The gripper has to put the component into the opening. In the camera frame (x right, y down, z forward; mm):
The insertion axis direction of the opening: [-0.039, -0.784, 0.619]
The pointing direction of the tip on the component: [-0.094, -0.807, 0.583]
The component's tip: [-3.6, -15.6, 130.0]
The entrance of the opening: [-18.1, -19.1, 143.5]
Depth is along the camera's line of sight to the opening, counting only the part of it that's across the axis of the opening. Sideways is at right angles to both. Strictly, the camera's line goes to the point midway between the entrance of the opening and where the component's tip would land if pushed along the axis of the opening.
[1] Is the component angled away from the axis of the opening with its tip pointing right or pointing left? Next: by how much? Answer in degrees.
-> 3° left
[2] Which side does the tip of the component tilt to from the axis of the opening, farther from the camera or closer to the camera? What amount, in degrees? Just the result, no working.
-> 2° closer
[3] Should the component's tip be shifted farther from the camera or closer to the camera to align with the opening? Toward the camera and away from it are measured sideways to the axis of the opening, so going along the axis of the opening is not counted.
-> Farther
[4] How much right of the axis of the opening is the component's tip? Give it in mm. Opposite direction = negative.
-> 13
